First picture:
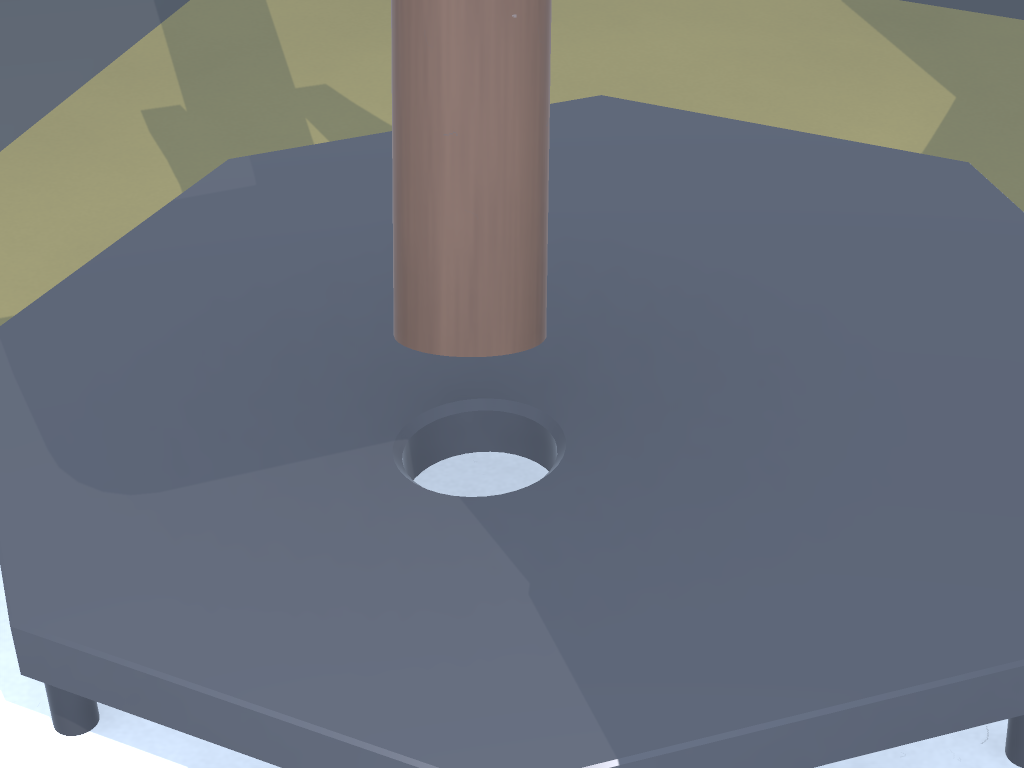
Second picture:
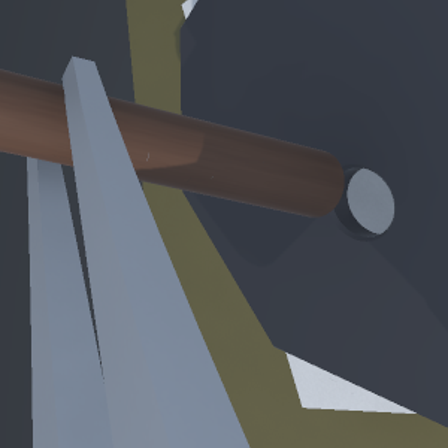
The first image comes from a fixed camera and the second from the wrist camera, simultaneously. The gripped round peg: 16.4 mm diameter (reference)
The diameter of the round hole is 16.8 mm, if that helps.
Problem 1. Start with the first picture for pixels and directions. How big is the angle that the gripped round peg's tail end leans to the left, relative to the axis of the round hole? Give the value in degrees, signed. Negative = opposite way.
-3.8
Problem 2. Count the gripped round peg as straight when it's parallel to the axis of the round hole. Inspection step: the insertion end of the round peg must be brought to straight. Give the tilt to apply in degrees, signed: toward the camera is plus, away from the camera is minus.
-14.5°
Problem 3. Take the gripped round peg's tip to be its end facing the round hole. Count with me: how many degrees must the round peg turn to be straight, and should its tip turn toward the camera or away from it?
14.5 degrees, away from the camera.
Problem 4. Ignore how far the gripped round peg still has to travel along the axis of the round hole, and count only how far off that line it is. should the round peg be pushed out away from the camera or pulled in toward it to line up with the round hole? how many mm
pulled in toward the camera, 6 mm
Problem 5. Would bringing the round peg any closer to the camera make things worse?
No
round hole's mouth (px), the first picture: (479, 445)
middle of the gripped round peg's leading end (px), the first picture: (470, 334)
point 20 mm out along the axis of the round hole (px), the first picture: (468, 285)
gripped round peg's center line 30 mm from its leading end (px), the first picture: (471, 55)
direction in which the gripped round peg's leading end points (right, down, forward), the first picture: [-0.01, 0.95, 0.31]
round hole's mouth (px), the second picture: (358, 202)
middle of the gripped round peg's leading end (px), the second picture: (315, 183)
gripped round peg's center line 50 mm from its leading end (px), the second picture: (139, 142)
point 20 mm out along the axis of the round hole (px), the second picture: (297, 210)
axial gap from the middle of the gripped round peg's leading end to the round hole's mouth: 11 mm
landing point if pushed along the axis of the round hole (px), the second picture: (346, 180)
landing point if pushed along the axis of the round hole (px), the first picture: (475, 415)
